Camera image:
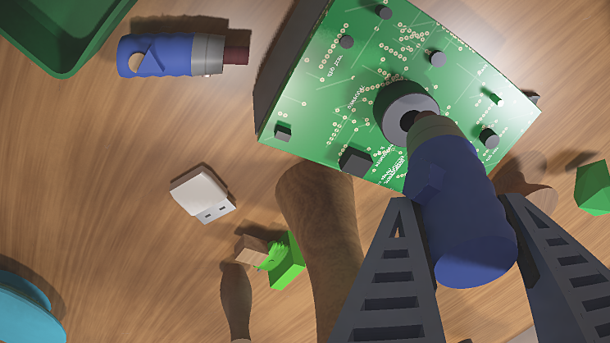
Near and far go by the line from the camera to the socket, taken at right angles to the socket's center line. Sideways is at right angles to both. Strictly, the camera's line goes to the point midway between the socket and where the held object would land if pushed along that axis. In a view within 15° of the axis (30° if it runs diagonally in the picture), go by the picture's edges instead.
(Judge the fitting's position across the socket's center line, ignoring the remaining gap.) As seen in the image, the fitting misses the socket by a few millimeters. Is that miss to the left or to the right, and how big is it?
To the right, 4.1 mm

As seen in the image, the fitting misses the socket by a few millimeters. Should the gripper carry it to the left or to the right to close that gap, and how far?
To the left, 4.1 mm

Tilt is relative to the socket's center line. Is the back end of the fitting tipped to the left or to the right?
left

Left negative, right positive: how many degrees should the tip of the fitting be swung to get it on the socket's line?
-8.8°

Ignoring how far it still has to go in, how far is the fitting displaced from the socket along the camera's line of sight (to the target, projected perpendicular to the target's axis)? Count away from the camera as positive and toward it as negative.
-5.5 mm
